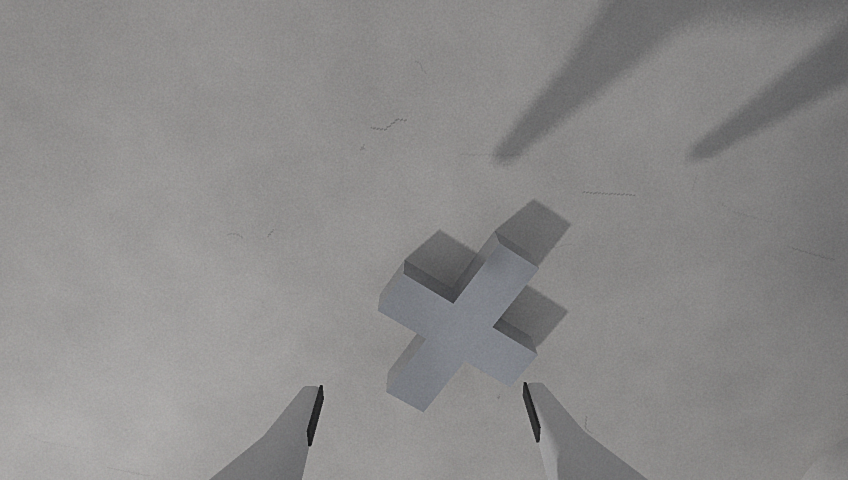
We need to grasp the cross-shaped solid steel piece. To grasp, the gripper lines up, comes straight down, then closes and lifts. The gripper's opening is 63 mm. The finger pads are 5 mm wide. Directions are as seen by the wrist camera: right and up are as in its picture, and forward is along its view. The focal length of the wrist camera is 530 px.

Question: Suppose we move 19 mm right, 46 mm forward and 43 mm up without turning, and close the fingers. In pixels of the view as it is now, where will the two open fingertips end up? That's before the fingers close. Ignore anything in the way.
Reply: [391, 253] and [547, 251]

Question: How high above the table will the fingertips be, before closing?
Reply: 7 mm

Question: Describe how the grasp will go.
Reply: It slips out as the fingers close.
